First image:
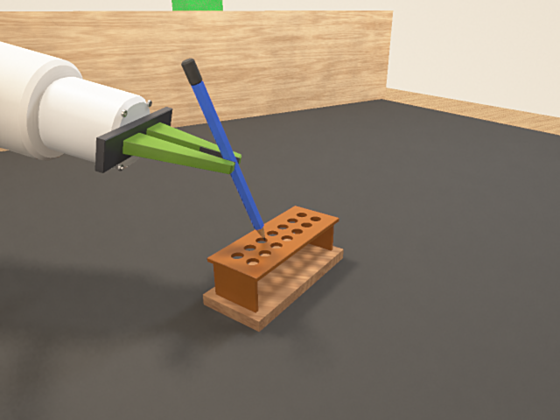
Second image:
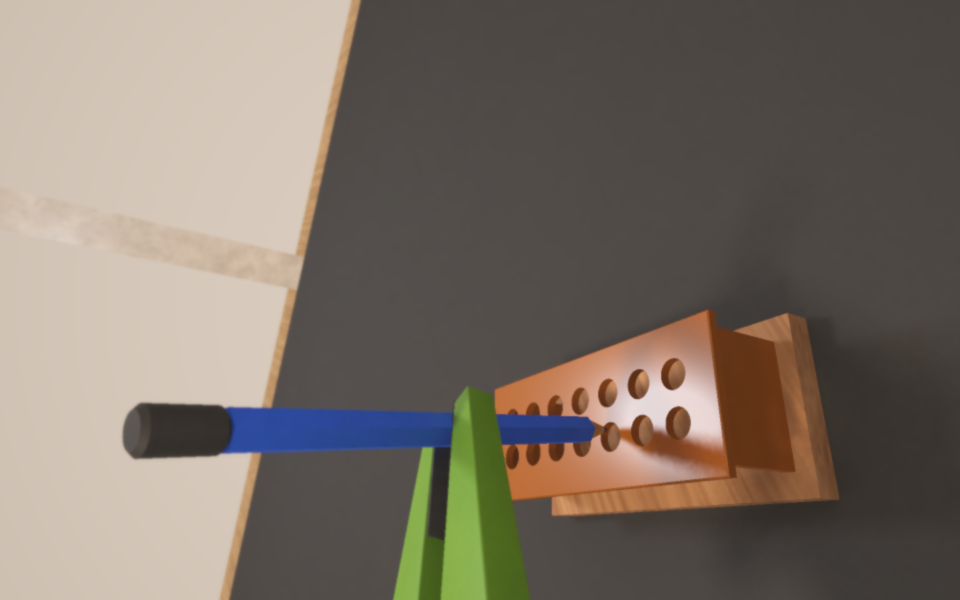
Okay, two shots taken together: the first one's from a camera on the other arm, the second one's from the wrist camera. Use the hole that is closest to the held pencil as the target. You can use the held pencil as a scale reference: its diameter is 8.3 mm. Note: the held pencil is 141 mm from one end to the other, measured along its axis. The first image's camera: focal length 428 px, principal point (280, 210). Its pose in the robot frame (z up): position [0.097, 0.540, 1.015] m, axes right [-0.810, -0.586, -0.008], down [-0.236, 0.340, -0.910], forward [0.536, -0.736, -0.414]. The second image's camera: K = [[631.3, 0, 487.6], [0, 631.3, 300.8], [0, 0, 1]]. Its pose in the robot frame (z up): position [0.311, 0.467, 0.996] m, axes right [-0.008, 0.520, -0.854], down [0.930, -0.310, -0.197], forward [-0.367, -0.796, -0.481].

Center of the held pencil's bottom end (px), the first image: (265, 240)
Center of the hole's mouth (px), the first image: (261, 240)
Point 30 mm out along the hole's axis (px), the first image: (260, 204)
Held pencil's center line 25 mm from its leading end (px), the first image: (253, 214)
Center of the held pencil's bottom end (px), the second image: (606, 429)
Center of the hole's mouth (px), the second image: (610, 436)
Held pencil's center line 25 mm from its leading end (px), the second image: (562, 429)
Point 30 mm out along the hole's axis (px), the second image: (531, 427)
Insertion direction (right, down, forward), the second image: [0.85, 0.20, 0.48]
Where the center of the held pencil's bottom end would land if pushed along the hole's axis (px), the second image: (607, 429)
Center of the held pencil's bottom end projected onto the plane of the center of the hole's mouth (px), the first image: (265, 240)

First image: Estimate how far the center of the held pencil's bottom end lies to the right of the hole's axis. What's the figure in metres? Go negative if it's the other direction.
0.0026

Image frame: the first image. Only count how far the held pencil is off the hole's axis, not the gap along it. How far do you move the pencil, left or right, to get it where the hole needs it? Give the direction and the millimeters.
2.6 mm left

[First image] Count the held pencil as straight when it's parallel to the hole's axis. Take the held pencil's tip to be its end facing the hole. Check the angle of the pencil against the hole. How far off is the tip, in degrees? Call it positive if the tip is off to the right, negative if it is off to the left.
+18°

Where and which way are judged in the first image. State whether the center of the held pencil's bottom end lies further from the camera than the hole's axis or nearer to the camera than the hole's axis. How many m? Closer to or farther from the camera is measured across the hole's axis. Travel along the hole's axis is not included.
0.0006 m nearer

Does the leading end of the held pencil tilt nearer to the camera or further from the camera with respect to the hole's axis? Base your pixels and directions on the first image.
Further

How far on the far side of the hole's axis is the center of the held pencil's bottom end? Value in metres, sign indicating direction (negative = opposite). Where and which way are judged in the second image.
0.0017
